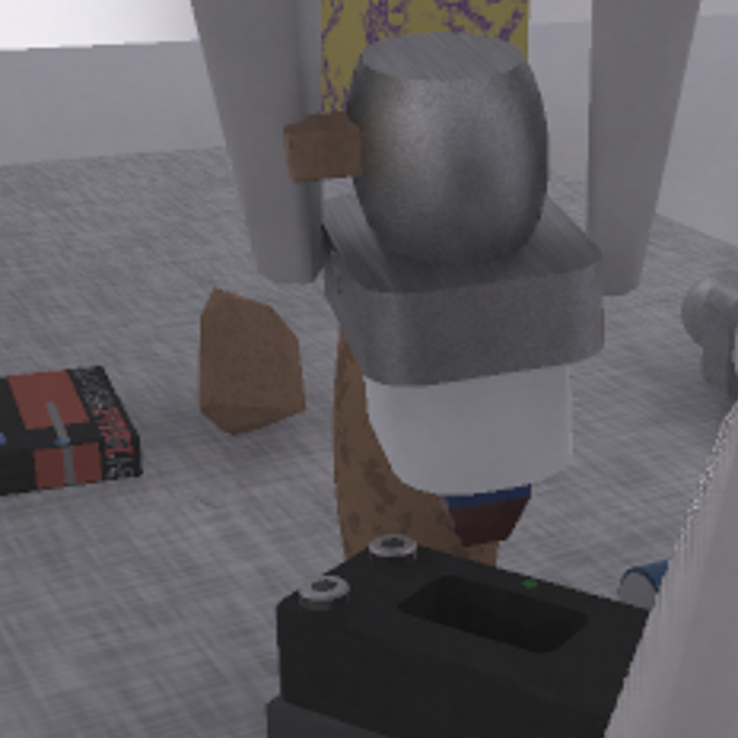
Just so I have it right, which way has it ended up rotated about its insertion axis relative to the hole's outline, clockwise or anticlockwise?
Clockwise
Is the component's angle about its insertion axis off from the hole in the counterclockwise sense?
No.
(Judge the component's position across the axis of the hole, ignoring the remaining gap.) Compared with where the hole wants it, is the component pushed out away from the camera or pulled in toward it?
Pulled in
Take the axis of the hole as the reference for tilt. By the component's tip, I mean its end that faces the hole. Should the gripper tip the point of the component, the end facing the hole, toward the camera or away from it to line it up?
Toward the camera
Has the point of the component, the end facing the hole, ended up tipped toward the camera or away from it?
Away from it
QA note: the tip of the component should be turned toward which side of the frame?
Left
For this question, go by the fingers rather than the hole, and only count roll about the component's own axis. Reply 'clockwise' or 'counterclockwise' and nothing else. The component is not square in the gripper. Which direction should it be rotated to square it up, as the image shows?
clockwise
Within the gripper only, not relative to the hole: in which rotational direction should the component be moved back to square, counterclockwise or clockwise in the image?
Clockwise
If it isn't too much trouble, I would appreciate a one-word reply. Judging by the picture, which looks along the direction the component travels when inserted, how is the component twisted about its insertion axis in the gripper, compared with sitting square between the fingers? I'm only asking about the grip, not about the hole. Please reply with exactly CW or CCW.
CCW
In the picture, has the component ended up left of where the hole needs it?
Yes
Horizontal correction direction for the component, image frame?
right
